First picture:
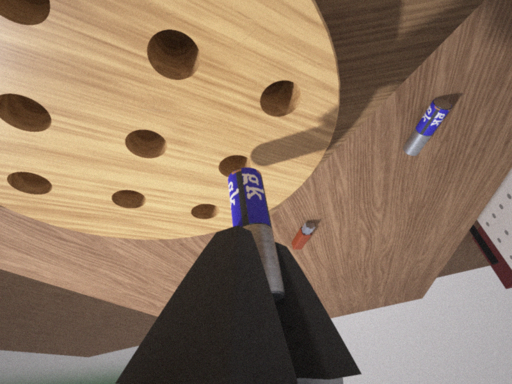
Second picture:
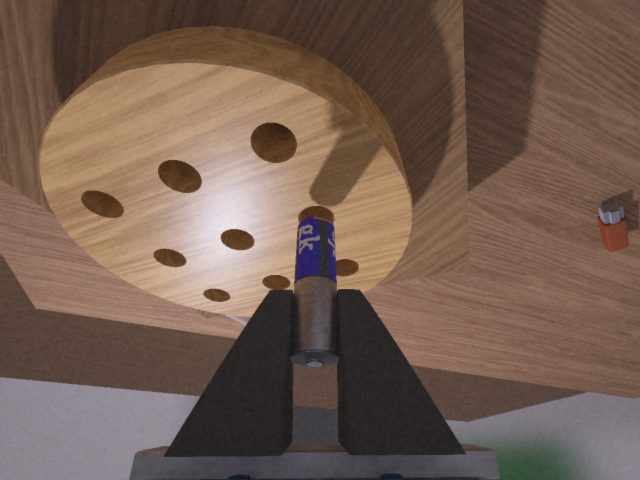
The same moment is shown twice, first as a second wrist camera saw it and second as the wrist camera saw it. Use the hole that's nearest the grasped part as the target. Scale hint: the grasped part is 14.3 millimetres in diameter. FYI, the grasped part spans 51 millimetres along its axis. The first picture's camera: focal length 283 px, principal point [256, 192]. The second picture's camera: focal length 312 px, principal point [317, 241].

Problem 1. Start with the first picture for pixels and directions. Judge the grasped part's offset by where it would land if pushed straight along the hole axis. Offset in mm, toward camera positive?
2.6 mm
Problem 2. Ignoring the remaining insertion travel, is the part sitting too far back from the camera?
No.
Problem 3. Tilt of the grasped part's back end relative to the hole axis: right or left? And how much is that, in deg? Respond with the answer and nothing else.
0°
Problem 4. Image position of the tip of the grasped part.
[244, 178]
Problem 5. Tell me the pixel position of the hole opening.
[235, 166]
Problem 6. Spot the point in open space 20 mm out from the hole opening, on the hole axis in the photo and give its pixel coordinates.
[240, 203]
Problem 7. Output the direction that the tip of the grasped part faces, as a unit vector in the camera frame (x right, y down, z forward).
[-0.14, -0.80, 0.59]
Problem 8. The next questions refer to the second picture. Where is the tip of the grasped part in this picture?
[315, 228]
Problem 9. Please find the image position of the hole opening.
[316, 219]
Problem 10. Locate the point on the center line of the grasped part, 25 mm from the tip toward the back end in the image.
[315, 284]
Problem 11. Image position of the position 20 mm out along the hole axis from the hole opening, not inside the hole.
[316, 257]
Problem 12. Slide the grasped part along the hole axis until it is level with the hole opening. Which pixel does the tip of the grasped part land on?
[316, 211]
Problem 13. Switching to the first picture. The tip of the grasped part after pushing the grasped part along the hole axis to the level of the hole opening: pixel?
[242, 161]
